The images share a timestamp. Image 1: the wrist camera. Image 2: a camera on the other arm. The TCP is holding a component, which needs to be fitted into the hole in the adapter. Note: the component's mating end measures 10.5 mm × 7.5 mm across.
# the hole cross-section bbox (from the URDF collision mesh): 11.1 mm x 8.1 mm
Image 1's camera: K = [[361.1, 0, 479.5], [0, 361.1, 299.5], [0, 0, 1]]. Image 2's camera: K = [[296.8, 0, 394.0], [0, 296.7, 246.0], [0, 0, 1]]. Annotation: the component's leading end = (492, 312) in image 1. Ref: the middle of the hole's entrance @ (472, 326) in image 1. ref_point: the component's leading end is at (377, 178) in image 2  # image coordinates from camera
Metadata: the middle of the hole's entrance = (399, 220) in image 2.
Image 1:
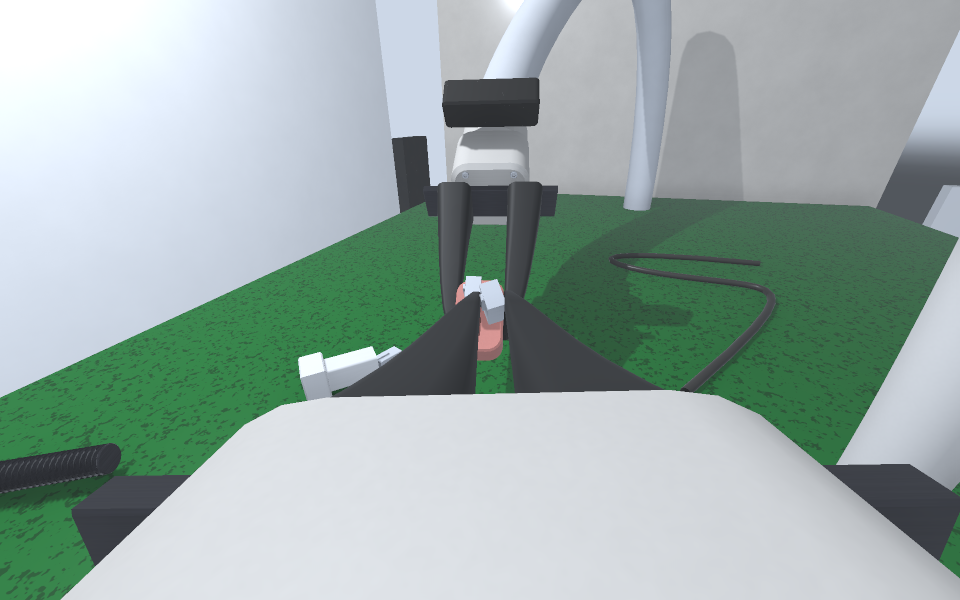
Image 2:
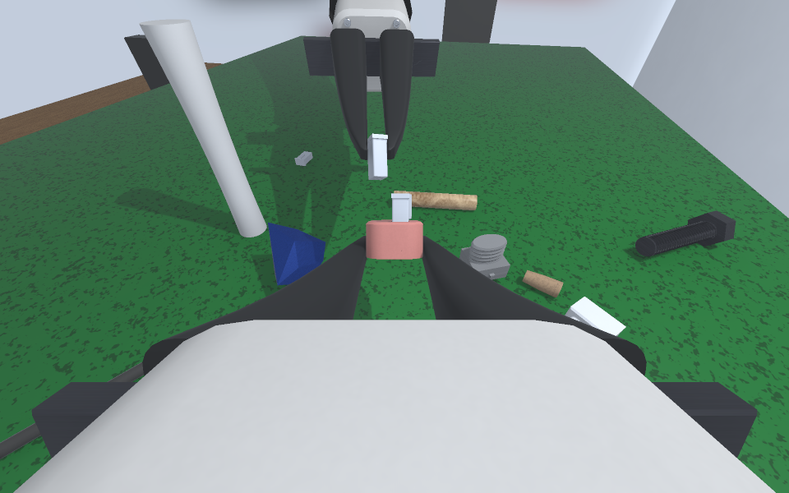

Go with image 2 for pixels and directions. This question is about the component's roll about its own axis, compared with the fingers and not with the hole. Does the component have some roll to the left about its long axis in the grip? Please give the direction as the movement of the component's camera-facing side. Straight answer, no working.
No

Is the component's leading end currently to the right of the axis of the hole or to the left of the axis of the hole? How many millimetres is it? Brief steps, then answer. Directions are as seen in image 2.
Tip at (377, 178), hole at (399, 220)
Gap along the axis ≈ 21.7 mm
Pushed straight in, it lands at (378, 220)
Its miss has a component of 21.4 px to the left
Scale that way ≈ 1.91 px/mm
Offset = 21.4 / 1.91 = 11.2 mm
So: Left, 11.2 mm

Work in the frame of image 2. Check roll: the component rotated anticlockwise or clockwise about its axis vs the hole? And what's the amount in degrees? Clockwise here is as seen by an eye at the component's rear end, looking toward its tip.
Anticlockwise, 21°

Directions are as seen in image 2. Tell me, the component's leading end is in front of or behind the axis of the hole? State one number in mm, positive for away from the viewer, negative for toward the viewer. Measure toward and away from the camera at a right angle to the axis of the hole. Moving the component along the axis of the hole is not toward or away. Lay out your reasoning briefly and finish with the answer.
Image 2: tip at (377, 178), hole at (399, 220)
Image 1: tip at (492, 312), hole at (472, 326)
Let g be the gap along the axis, d the offset away from image 2's camera, and s the offset to the right in image 2
s ≈ -11.2 mm
In image 2 it looks 21.8 mm out along the axis: 1.0 g + 0.03 d = 21.8
In image 1 it looks 4.1 mm out along the axis: 0.39 g - 0.89 d + 0.22 s = 4.1
Solving: g = 21.7 mm, d = 2.1 mm
So: 2.1

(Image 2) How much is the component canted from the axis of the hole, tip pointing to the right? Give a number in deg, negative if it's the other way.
2

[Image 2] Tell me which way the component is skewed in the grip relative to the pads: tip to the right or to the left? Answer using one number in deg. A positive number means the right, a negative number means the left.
0
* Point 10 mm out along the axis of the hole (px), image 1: (471, 318)
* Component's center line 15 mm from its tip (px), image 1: (492, 299)
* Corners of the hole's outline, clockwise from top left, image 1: (465, 316), (481, 316), (479, 336), (464, 335)
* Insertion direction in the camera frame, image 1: [0.07, 0.45, 0.89]
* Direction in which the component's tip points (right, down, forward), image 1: [0.04, 0.40, 0.92]
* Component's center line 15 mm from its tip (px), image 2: (376, 149)
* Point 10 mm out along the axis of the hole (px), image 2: (399, 201)
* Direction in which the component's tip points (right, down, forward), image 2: [0.03, 1.00, 0.06]
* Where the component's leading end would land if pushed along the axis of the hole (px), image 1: (494, 330)
